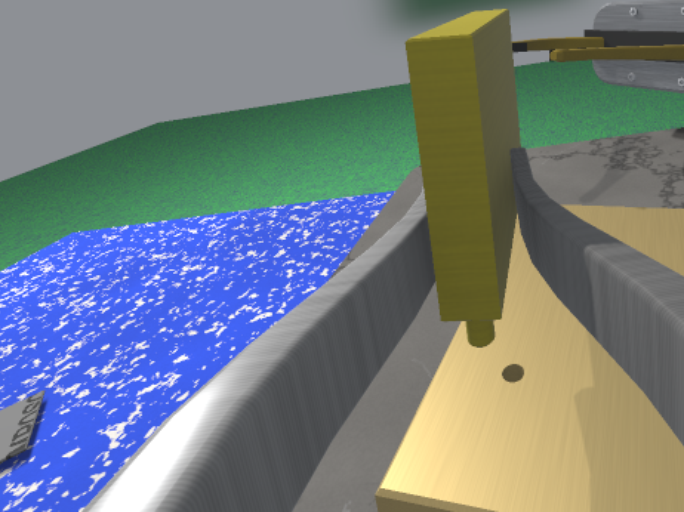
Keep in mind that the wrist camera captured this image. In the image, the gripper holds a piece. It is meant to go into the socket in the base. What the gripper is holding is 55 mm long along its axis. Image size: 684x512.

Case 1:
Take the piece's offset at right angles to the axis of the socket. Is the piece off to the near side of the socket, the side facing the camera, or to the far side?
near
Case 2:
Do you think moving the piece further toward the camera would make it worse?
Yes
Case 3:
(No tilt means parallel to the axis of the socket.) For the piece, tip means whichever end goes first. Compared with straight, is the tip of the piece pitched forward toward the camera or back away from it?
The tip is pitched forward toward the camera.
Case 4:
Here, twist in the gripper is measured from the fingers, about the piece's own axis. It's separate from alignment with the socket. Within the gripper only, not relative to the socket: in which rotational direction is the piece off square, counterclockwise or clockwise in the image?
Clockwise
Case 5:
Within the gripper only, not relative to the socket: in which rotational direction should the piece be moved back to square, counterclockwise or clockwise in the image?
Counterclockwise
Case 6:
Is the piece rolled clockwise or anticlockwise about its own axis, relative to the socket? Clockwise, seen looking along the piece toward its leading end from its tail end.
anticlockwise
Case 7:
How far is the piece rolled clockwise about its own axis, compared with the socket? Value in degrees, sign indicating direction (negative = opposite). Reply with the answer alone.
-10
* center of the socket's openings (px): (534, 304)
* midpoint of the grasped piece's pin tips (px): (496, 262)
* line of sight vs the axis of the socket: 52°
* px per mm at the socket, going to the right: 3.5
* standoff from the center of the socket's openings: 29.1 mm
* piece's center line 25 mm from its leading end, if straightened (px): (485, 158)
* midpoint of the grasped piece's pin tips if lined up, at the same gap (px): (525, 210)
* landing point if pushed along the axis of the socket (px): (509, 371)
